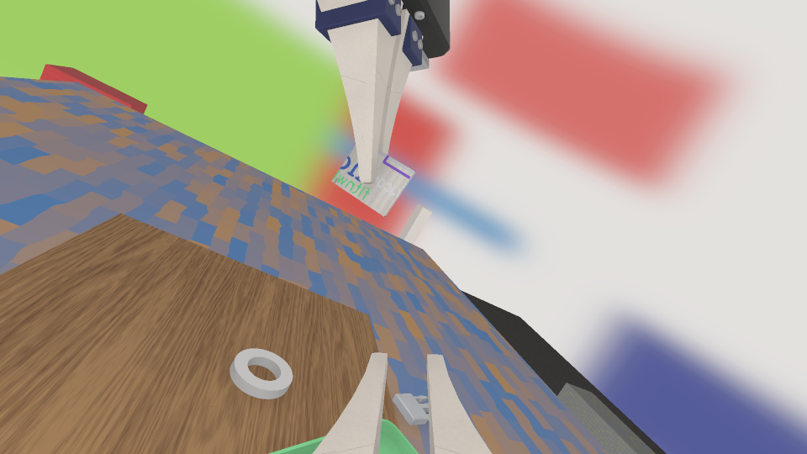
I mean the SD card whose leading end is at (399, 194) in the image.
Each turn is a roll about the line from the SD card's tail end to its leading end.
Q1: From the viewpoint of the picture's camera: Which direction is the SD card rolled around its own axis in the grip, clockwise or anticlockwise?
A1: clockwise
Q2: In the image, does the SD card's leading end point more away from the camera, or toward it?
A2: toward
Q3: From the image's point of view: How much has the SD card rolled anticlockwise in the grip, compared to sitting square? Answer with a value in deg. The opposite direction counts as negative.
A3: -9
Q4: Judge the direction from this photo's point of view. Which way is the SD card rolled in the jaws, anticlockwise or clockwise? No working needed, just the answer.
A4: clockwise
